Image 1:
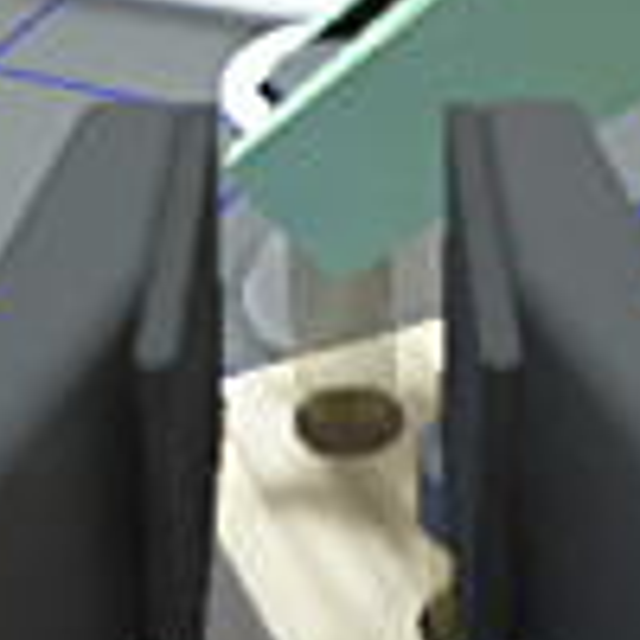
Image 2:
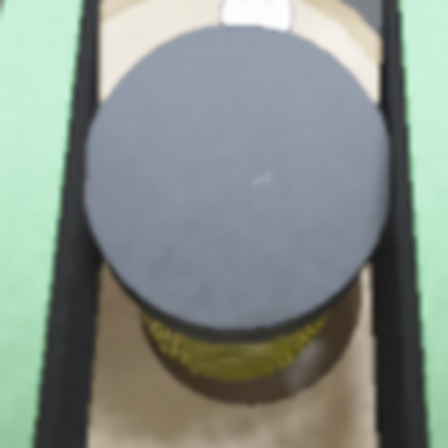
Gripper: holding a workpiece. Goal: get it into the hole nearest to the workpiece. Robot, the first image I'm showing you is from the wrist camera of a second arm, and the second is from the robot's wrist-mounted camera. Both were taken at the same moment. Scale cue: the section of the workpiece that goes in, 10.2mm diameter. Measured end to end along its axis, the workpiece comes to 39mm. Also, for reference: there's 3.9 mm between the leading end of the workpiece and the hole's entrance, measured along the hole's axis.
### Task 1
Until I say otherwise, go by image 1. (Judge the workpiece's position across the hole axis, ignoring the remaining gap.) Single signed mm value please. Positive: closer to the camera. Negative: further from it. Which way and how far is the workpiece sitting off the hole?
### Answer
1
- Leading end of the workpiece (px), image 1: (345, 397)
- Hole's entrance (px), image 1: (347, 421)
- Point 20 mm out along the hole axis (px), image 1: (341, 266)
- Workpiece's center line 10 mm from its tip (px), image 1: (342, 319)
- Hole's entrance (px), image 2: (250, 290)
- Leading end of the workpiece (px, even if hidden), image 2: (235, 282)
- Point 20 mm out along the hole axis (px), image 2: (251, 243)
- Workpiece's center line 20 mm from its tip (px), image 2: (236, 233)
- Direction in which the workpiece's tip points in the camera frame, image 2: [-0.08, 0.28, 0.96]
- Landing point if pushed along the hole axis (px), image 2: (236, 290)
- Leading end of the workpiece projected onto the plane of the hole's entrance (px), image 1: (346, 426)
